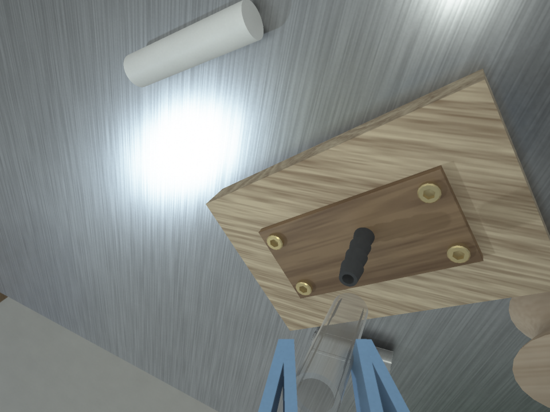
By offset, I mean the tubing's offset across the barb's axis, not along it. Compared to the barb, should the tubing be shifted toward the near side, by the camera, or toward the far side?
Toward the near side, 3 mm.

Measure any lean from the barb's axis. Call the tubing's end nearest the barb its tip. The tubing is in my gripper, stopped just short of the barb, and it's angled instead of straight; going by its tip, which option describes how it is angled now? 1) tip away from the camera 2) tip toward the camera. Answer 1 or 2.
1

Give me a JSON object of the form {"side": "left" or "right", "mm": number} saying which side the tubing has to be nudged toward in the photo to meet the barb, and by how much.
{"side": "left", "mm": 3}
